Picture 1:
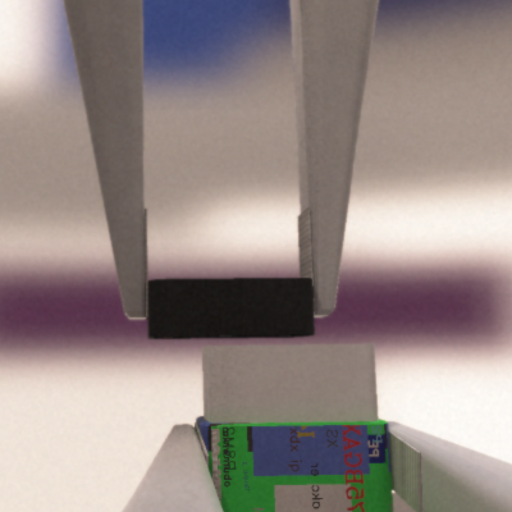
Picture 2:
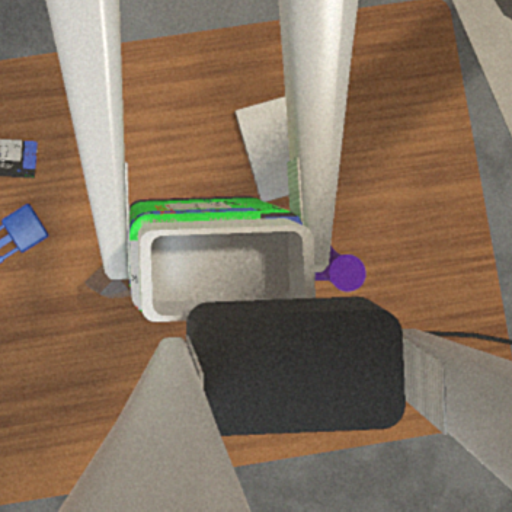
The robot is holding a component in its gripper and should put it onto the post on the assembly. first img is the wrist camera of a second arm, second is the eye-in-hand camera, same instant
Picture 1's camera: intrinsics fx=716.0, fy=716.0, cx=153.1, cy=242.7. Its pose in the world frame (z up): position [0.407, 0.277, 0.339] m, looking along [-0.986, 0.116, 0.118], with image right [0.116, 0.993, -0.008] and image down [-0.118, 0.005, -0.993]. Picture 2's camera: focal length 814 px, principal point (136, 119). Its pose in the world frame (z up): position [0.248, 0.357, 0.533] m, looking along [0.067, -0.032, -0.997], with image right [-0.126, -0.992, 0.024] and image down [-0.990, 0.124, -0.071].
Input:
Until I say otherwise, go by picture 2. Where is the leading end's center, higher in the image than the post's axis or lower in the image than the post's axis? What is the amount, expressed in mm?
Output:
lower, 19 mm
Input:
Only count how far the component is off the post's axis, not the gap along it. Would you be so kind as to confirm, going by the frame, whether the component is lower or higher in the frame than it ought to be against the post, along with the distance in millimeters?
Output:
Lower, 19 mm
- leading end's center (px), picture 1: (228, 337)
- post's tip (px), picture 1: (284, 345)
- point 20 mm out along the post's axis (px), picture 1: (281, 270)
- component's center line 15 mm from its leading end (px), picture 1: (226, 286)
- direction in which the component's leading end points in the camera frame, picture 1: [0.01, 0.99, -0.16]
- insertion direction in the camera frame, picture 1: [0.01, 0.99, -0.16]
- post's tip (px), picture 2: (228, 273)
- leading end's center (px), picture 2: (284, 353)
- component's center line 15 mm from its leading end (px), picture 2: (298, 371)
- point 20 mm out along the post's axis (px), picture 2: (240, 287)
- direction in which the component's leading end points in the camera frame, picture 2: [-0.03, 0.03, 1.00]
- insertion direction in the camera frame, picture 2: [-0.03, 0.03, 1.00]
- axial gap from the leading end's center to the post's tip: 3 mm
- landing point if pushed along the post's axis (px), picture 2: (281, 351)
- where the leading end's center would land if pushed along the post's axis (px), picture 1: (228, 346)
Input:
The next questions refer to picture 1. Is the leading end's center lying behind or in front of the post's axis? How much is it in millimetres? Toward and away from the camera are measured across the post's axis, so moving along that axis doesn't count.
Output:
behind, 17 mm
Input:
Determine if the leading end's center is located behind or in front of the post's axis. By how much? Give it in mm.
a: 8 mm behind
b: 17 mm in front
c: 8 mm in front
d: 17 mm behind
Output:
d
